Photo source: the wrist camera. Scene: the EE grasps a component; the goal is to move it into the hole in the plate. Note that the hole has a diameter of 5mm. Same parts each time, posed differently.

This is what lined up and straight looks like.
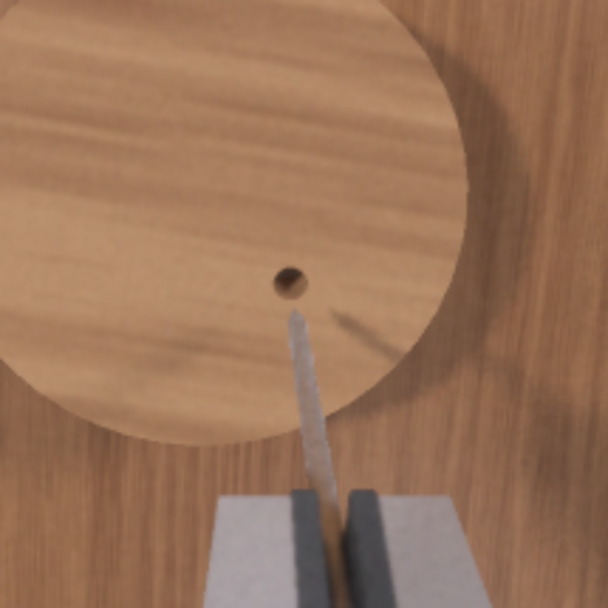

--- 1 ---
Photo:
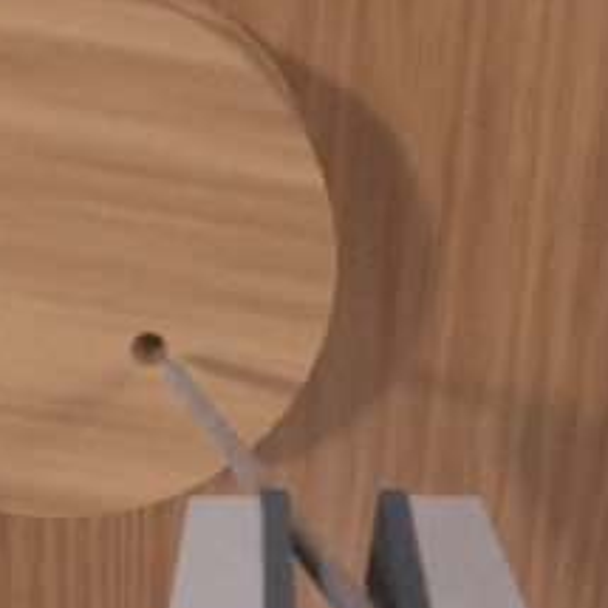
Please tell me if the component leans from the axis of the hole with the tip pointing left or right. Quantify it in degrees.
left, 20.2 degrees
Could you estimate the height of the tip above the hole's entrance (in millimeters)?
2.4 mm

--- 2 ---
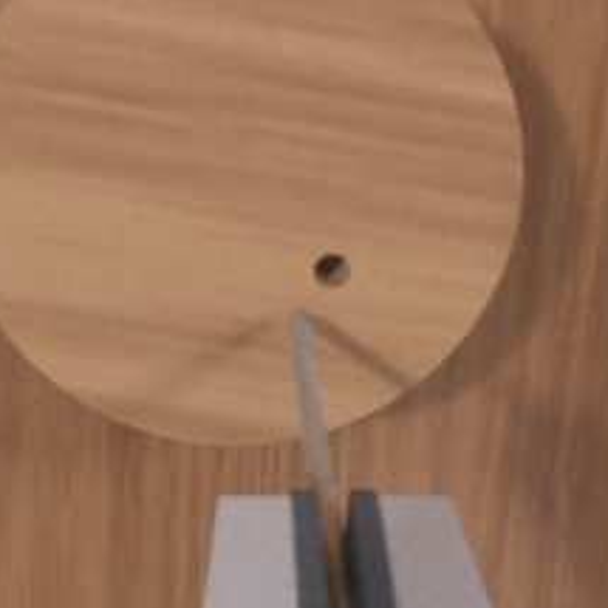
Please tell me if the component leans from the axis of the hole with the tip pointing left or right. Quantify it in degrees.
0.0 degrees
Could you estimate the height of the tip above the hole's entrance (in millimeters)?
1.0 mm

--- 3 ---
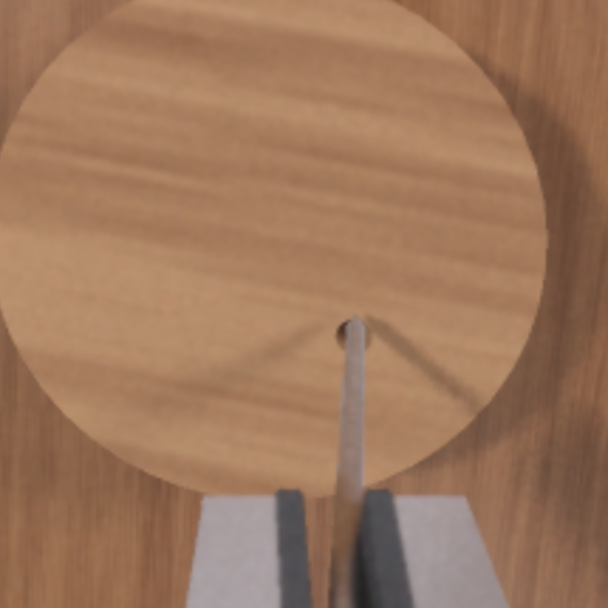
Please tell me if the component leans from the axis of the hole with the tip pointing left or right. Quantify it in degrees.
right, 6.3 degrees
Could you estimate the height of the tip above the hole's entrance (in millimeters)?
2.0 mm
